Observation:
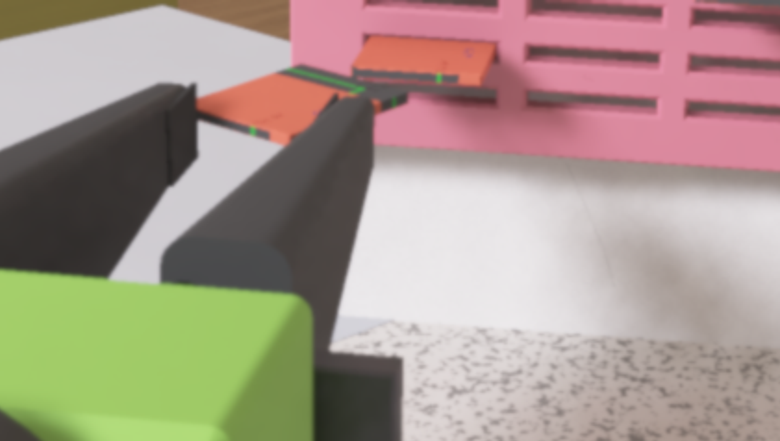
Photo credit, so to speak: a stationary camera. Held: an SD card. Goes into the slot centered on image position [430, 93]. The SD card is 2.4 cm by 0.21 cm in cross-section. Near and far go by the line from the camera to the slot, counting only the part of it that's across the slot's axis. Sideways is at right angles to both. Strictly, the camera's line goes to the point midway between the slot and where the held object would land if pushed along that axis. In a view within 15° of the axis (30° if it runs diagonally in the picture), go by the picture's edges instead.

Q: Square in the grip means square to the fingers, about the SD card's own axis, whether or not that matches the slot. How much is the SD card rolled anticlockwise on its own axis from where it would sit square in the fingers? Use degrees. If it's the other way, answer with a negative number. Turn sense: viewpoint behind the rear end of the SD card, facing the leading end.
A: -1

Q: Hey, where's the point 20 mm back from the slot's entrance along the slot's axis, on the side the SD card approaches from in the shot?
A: [414, 124]

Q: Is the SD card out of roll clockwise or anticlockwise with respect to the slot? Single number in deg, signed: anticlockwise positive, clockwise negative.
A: -1

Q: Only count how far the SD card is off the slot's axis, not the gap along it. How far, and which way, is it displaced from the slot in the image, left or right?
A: 12.8 mm left

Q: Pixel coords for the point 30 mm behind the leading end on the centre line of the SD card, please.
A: [241, 122]

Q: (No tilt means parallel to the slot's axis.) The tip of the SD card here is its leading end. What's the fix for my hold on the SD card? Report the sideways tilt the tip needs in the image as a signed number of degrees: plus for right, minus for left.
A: -24°

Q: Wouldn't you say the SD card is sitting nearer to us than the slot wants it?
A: Yes

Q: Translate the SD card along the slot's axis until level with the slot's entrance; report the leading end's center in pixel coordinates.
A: [388, 32]

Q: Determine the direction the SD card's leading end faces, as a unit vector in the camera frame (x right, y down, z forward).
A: [0.58, -0.33, 0.75]

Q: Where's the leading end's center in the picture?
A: [354, 82]
